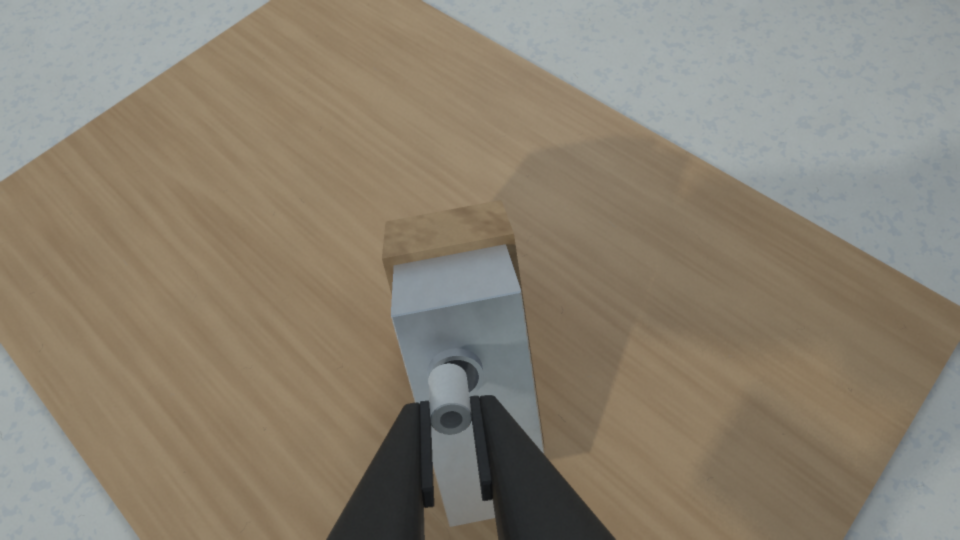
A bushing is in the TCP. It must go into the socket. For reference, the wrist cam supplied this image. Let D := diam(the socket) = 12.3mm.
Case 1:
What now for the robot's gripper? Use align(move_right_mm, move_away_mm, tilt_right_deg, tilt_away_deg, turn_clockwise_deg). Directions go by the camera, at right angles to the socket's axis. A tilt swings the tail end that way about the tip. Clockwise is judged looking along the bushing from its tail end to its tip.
align(2.2, 4.2, 0, 0, 0)
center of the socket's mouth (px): (456, 378)
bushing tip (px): (447, 379)
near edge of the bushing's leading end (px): (446, 363)
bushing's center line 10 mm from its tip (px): (450, 405)
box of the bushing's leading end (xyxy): [428, 363, 466, 394]
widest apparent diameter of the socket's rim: 46 px
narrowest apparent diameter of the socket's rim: 36 px
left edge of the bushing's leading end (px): (428, 381)
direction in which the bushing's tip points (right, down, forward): [-0.11, -0.47, 0.88]
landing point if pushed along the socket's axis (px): (446, 367)
